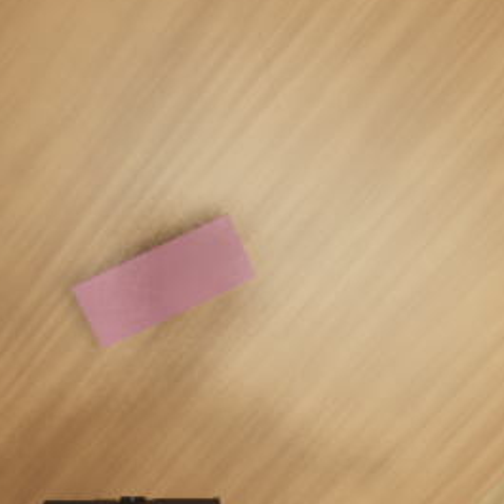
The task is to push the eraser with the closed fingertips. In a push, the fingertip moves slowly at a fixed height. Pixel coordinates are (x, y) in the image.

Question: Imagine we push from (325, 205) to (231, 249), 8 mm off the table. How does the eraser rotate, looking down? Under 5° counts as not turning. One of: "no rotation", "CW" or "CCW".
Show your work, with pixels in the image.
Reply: In the image, it goes mostly left.
The center of mass is at (164, 280).
The push's line passes through the center of mass.
Pushing left, through the center of mass, slides it with almost no turn.
Answer: no rotation
